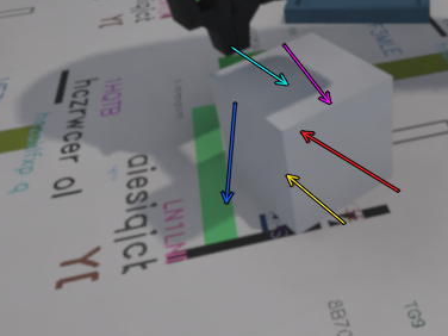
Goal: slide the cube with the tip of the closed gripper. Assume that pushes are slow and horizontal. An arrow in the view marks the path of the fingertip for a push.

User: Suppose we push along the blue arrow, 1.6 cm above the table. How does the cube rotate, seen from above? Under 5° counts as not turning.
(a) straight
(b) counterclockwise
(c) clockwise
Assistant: b
